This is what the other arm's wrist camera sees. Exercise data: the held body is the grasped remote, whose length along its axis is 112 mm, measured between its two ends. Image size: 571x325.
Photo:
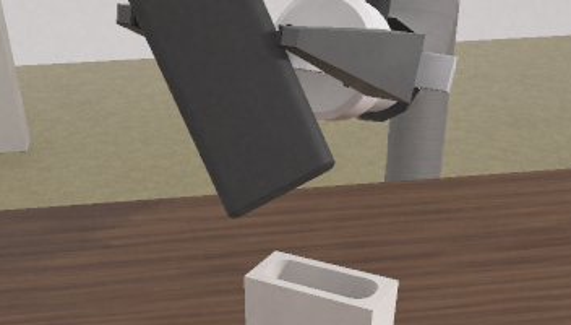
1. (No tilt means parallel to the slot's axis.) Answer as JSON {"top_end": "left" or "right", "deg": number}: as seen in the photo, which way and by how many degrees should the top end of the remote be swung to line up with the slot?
{"top_end": "right", "deg": 26}

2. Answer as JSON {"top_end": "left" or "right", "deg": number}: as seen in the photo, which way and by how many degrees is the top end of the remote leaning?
{"top_end": "left", "deg": 26}

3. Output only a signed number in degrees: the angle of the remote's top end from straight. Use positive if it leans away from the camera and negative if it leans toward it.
30

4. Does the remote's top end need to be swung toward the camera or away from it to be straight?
The top end needs to be swung toward the camera.

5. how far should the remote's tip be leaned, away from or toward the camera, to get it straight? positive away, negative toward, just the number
+30°

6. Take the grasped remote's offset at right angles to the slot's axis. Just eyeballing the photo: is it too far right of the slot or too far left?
It's too far left.

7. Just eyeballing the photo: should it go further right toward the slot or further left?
It should go further right.

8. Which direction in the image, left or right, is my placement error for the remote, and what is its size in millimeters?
Left, 15 mm
